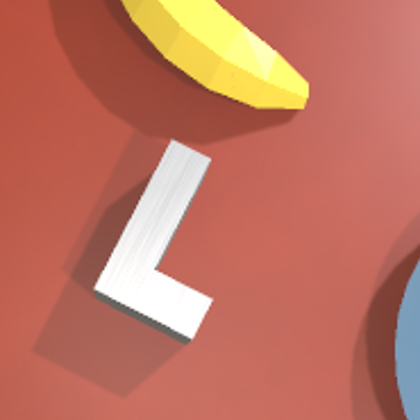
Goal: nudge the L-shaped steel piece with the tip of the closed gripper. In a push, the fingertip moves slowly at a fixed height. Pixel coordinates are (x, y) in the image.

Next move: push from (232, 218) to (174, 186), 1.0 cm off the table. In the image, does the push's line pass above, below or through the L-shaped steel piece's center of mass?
Above it

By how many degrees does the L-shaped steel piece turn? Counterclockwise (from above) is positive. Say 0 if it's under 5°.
21
